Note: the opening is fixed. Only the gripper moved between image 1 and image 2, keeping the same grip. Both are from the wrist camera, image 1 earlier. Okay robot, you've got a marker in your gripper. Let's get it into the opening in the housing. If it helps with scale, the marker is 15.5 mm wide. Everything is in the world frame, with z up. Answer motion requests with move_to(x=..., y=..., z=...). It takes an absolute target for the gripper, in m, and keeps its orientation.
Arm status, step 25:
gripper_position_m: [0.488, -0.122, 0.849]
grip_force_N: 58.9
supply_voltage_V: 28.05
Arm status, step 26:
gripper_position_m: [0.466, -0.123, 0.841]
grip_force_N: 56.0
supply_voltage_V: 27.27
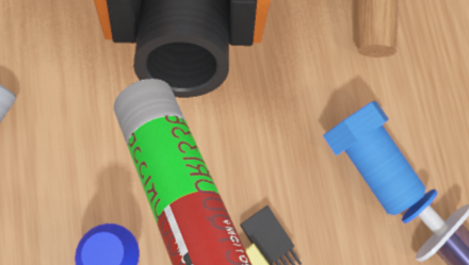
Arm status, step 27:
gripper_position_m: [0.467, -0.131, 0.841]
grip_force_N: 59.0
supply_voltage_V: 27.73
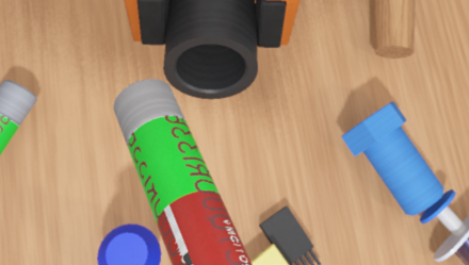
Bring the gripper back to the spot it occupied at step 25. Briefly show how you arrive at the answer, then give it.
Now at [0.467, -0.131, 0.841]
Move by [0.021, 0.009, 0.008]
x: 0.467 + 0.021 = 0.488
y: -0.131 + 0.009 = -0.122
z: 0.841 + 0.008 = 0.849
=> move_to(x=0.488, y=-0.122, z=0.849)
